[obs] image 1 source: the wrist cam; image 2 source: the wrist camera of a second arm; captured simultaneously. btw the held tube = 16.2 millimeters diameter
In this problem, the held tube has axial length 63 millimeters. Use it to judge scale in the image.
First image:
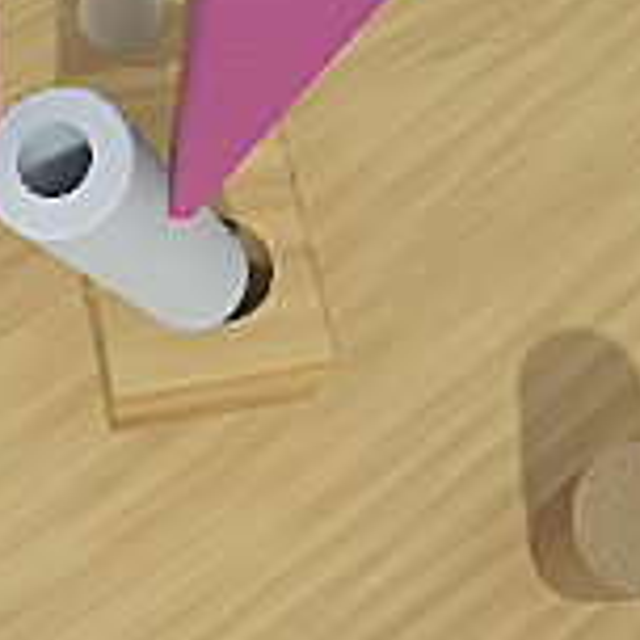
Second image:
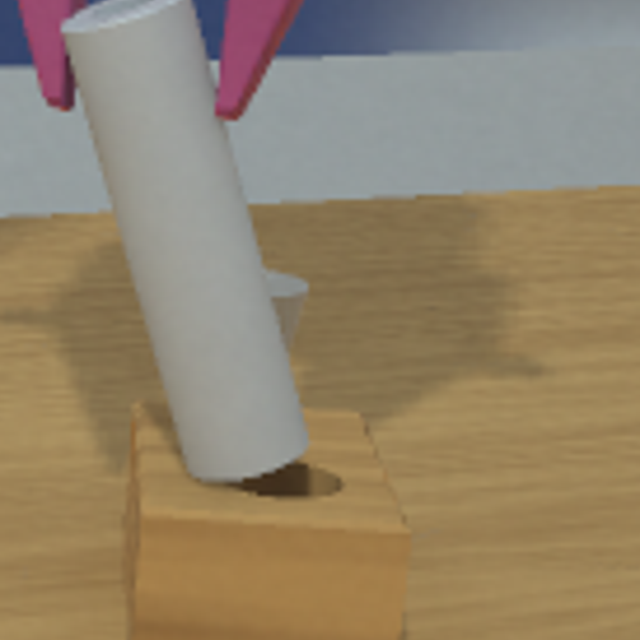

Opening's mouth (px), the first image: [218, 269]
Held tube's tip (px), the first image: [191, 274]
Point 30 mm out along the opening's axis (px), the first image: [242, 190]
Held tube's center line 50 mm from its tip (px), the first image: [91, 190]
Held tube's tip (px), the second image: [247, 453]
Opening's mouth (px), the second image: [279, 478]
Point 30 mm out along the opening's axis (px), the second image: [300, 261]
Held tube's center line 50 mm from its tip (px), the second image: [150, 103]
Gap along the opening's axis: 4 mm
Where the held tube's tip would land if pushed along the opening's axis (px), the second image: [245, 479]
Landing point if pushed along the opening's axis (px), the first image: [189, 282]
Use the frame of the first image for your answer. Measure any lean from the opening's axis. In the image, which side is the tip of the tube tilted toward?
Right
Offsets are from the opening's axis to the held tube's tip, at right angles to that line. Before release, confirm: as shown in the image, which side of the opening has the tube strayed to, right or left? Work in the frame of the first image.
Left
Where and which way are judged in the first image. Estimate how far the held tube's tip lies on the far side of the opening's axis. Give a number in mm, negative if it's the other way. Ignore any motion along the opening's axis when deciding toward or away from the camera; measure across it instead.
-3
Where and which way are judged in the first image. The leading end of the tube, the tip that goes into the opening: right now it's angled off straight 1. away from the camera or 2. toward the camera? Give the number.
1
